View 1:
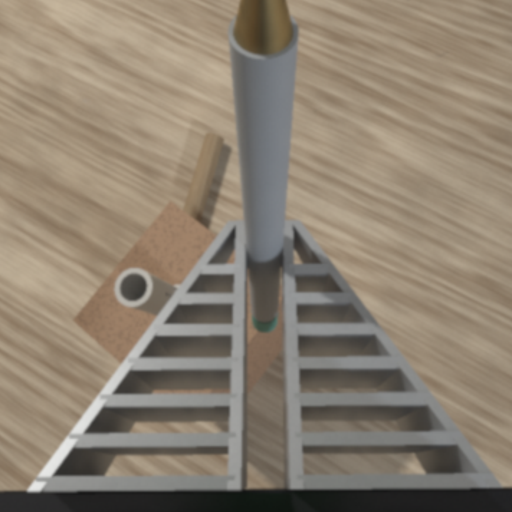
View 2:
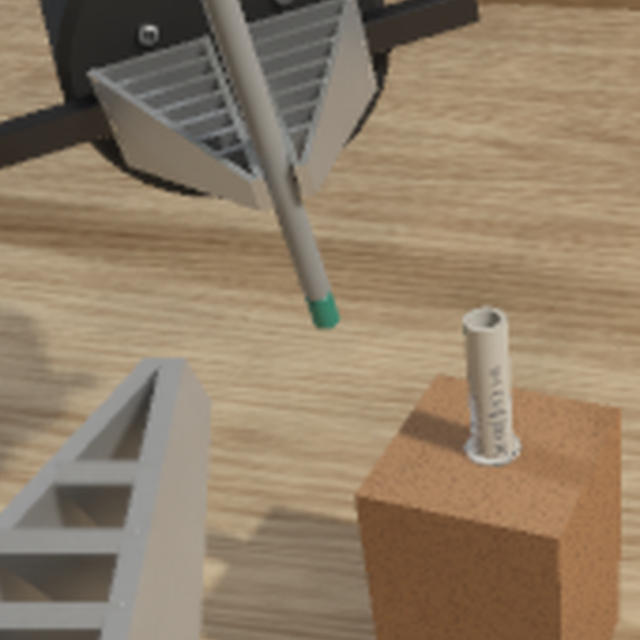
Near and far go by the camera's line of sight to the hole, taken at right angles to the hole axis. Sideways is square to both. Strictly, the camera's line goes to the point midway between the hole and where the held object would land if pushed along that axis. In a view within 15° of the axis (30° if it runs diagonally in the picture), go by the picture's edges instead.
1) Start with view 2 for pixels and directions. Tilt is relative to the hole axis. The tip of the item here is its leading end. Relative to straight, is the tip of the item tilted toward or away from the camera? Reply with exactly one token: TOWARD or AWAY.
AWAY

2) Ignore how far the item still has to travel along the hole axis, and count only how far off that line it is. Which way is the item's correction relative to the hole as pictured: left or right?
Right

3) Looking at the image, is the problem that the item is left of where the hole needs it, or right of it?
It's left of it.

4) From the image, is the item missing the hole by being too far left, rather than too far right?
Yes

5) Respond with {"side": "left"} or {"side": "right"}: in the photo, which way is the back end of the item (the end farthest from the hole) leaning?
{"side": "left"}
